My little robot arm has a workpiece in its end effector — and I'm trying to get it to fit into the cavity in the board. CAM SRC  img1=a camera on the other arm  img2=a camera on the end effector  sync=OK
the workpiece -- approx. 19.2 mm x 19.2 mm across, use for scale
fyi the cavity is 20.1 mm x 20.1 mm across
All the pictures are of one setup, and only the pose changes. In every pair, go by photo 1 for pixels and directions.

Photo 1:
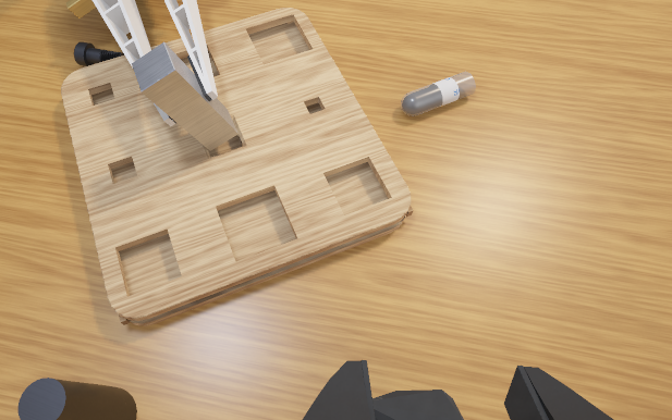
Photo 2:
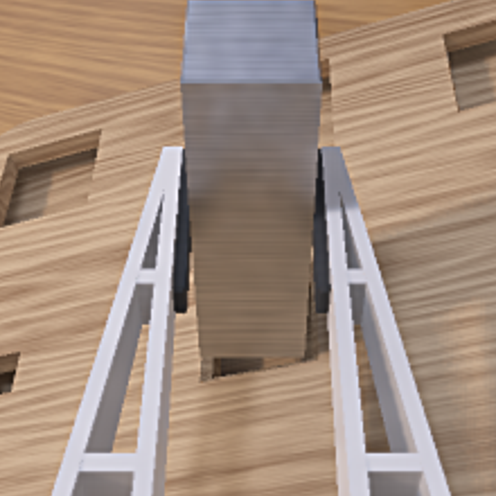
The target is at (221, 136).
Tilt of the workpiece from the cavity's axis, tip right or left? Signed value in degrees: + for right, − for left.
20
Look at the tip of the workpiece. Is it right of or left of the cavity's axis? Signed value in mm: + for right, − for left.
-0.2
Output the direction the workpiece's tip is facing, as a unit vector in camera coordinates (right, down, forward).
[0.36, 0.35, 0.87]

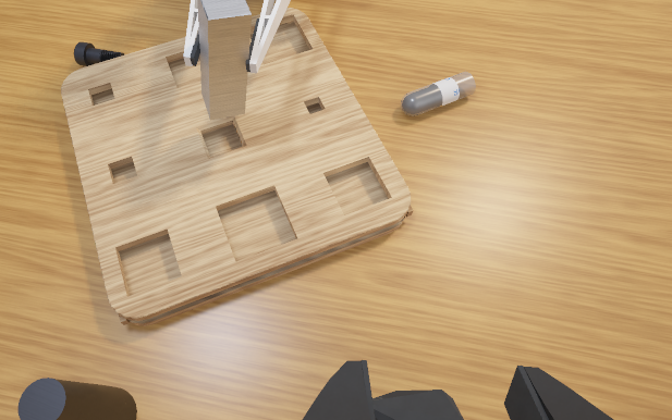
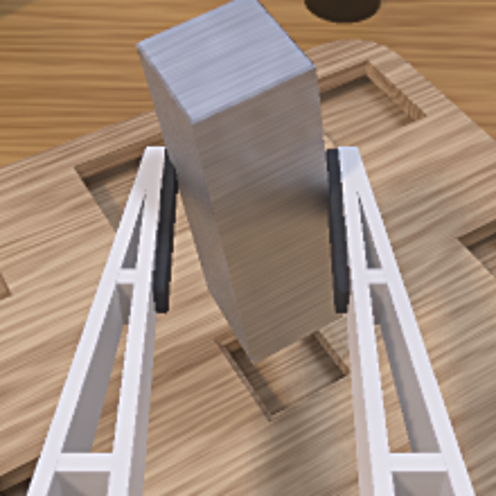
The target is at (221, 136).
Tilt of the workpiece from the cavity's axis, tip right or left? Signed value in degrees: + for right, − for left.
-8
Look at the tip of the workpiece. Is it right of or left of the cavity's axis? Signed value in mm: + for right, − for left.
5.0
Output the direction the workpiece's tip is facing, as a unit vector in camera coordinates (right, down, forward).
[-0.10, 0.52, 0.85]

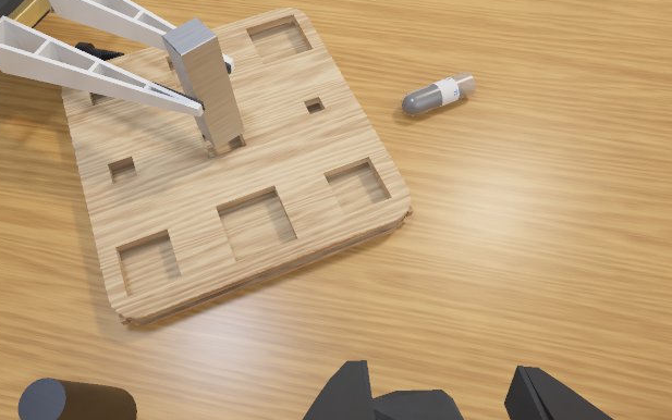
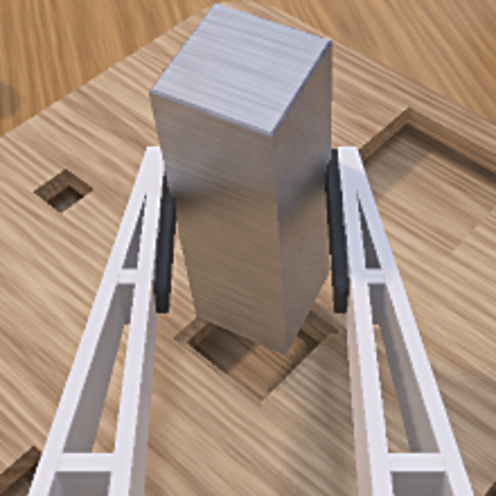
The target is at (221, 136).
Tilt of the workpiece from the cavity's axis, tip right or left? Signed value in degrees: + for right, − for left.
4
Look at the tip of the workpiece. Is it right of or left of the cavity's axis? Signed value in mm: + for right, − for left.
1.1
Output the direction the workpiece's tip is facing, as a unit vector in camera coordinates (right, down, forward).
[0.13, 0.56, 0.82]

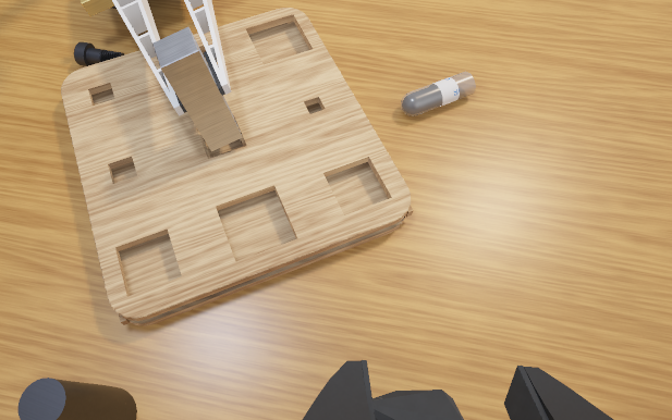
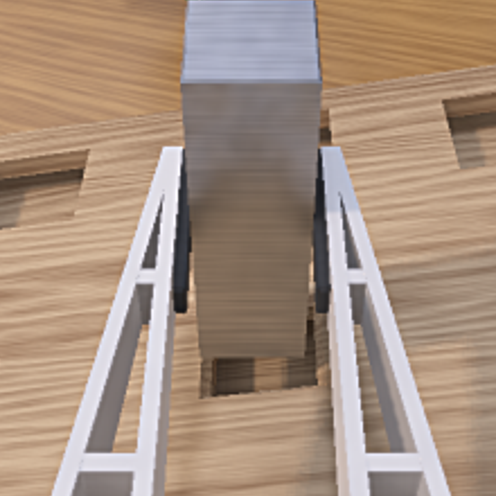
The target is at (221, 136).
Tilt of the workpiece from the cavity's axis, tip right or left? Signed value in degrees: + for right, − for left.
11
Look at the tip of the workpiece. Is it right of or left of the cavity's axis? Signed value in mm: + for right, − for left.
1.2
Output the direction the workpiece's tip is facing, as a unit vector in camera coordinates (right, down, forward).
[0.24, 0.51, 0.83]

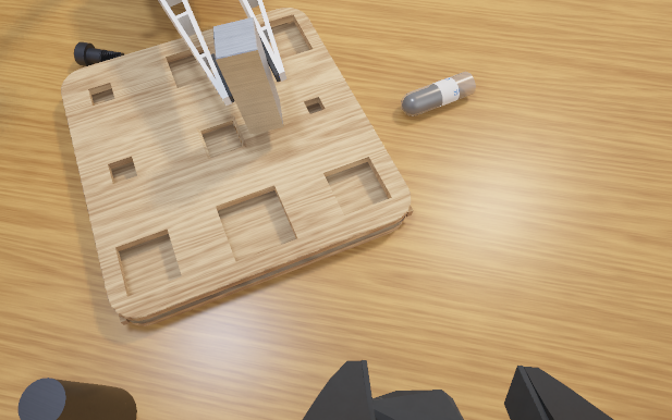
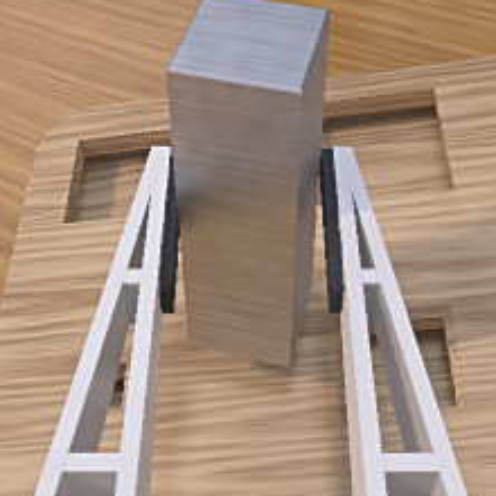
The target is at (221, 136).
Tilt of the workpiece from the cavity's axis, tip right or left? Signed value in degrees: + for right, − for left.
9
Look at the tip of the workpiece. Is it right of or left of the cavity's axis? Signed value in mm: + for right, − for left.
26.8
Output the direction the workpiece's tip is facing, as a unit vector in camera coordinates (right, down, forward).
[0.18, 0.40, 0.90]
